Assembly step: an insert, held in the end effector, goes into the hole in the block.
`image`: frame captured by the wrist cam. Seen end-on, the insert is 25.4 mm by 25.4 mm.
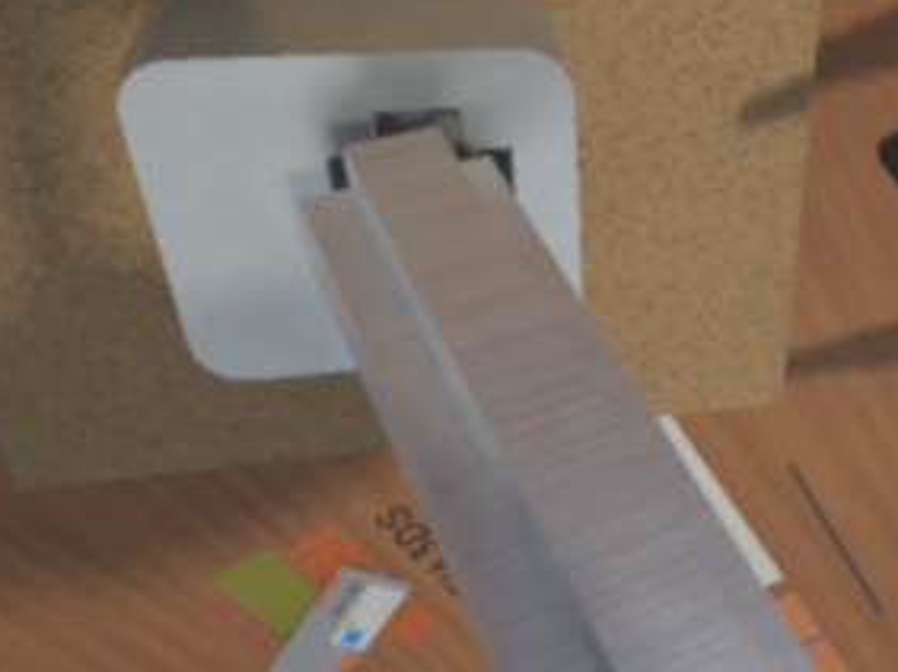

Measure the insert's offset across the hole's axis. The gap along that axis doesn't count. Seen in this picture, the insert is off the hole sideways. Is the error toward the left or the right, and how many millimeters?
Toward the left, 4 mm

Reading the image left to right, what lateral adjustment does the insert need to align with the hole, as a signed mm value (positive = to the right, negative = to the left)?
+4 mm

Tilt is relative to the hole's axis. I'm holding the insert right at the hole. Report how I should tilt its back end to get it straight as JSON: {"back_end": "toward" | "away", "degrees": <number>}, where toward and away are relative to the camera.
{"back_end": "toward", "degrees": 8}

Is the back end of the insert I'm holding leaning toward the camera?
No.

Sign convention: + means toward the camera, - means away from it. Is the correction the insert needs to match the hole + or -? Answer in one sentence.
The correction is -.

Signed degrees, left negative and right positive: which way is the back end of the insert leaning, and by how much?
+18°

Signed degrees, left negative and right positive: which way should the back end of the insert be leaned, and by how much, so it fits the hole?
-18°
